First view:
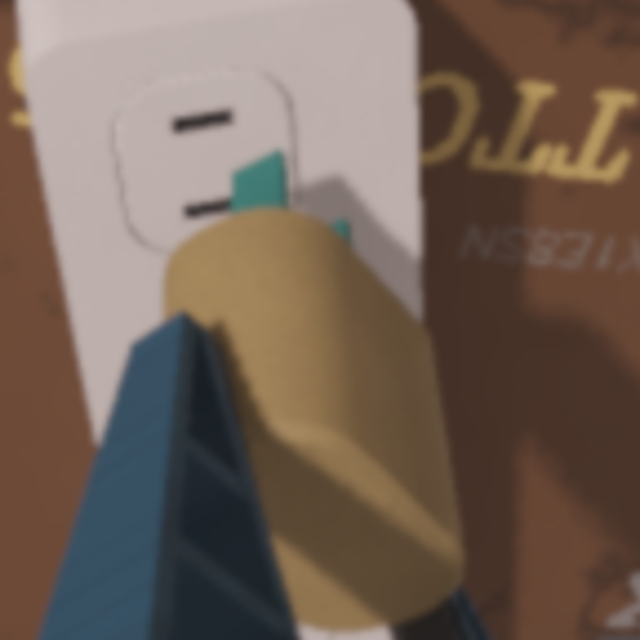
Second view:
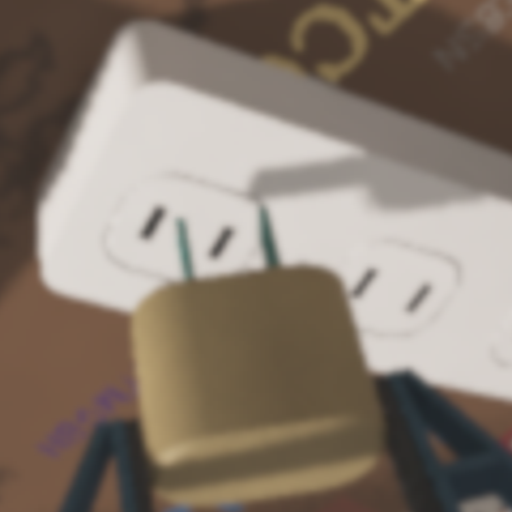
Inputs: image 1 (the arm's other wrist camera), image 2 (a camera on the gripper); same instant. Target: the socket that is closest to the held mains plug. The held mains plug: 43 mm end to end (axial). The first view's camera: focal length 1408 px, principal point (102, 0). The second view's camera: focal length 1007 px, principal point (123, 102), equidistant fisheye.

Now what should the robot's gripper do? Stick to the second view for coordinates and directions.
Swing the held mains plug's back end 3 degrees to the right and 10 degrees toward the viewer, pivoting on its leading end. Turn it 31 degrees clockwise, as seen from its back end. Move the held mains plug 5.6 mm to the left and 6.1 mm away from the viewer. Then push it straight in.
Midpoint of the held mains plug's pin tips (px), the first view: (291, 196)
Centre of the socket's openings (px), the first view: (208, 165)
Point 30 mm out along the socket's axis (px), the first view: (257, 355)
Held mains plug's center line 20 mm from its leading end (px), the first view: (300, 337)
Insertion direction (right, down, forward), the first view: [-0.10, -0.51, 0.85]
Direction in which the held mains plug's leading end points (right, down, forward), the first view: [0.06, -0.59, 0.81]
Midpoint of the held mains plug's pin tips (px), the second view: (221, 223)
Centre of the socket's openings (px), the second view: (187, 233)
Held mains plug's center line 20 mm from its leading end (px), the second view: (242, 328)
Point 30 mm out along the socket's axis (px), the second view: (219, 364)
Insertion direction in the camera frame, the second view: [-0.10, -0.52, 0.85]
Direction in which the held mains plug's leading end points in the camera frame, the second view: [-0.09, -0.67, 0.74]
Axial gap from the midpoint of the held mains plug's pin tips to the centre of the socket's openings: 7.2 mm
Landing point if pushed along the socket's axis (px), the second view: (213, 196)
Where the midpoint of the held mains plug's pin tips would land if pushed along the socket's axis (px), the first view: (278, 157)
